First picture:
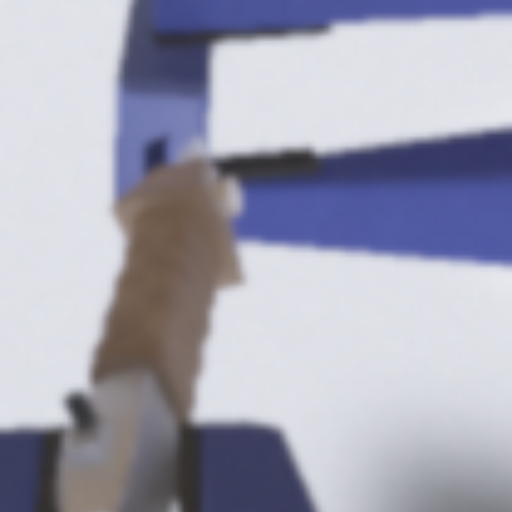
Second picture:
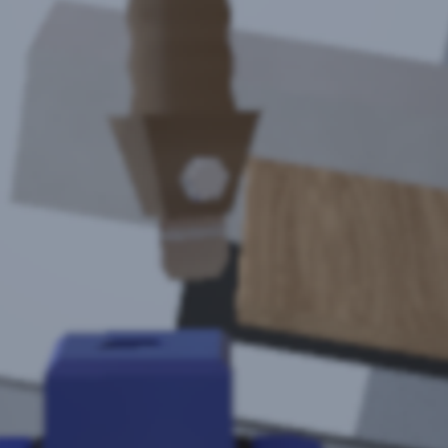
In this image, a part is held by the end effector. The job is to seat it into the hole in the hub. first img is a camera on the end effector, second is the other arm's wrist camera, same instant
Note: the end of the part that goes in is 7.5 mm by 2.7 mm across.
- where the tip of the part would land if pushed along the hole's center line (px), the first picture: (201, 120)
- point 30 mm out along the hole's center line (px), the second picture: (132, 61)
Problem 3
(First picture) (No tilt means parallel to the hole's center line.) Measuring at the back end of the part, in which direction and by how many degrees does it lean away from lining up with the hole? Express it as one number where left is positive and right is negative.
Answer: +6°
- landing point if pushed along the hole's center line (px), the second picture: (191, 358)
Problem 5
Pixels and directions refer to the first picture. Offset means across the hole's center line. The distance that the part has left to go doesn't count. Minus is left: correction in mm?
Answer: -5.3 mm
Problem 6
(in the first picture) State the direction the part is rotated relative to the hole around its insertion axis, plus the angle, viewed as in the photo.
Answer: counterclockwise, 24°
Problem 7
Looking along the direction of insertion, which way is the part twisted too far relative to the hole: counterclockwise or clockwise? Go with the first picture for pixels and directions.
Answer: counterclockwise
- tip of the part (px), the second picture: (190, 277)
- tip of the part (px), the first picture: (200, 156)
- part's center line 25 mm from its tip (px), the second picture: (179, 33)
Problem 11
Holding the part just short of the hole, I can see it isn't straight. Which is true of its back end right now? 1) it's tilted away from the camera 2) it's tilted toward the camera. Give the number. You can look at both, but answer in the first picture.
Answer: 1
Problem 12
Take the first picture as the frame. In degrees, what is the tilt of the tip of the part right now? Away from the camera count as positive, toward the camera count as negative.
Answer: -2°
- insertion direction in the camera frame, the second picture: [0.01, 1.00, -0.02]
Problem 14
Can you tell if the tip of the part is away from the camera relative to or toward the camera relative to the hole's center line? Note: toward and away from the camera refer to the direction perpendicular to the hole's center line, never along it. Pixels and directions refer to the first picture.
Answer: toward
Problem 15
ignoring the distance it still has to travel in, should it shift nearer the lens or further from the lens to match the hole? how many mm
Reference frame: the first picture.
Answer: further from the lens, 6.3 mm
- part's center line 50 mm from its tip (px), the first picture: (115, 491)
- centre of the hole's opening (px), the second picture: (134, 342)
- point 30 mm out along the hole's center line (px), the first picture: (139, 317)
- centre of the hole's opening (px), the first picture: (156, 161)
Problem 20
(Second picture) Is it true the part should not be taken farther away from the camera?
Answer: No
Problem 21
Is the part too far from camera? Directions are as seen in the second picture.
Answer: No
